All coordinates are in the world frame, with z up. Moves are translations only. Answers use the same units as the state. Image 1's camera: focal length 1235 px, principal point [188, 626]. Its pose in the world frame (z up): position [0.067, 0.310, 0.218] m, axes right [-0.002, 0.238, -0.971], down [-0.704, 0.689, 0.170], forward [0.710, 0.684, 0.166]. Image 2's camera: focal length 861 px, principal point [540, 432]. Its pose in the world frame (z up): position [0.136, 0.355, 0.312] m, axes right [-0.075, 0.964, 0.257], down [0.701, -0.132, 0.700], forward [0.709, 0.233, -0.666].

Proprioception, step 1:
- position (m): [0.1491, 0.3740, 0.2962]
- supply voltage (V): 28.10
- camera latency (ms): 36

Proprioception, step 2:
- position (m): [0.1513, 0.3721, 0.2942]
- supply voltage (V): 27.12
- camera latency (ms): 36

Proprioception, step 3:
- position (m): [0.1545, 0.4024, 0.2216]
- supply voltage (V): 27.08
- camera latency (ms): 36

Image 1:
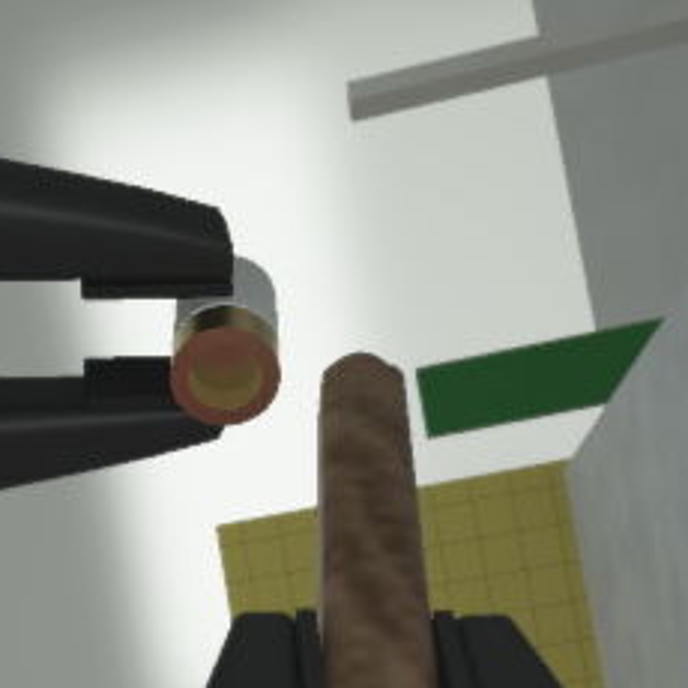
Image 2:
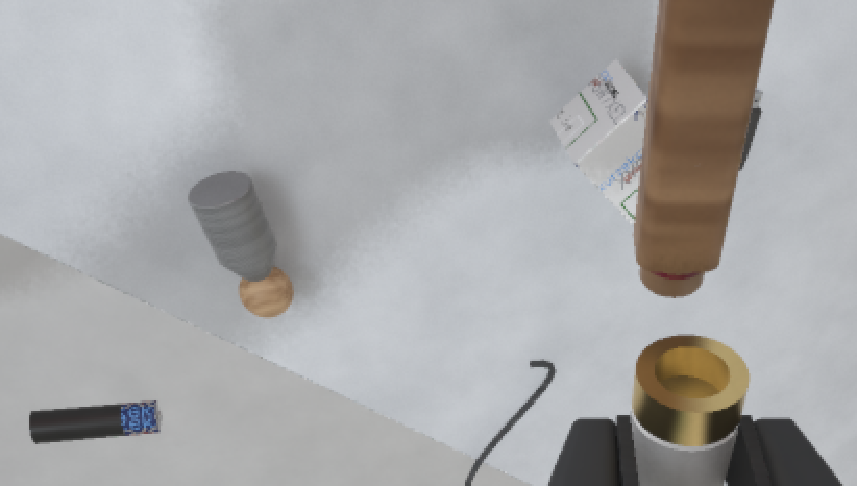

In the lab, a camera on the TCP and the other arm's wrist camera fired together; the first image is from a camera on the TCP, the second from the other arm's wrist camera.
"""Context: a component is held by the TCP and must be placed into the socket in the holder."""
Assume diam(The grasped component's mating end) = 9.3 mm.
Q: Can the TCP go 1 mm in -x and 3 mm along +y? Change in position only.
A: [-0.0010, 0.0030, 0.0000]
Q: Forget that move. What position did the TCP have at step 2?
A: [0.1513, 0.3721, 0.2942]
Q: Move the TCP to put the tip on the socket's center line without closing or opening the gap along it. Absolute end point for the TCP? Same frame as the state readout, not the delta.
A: [0.1550, 0.3990, 0.2393]
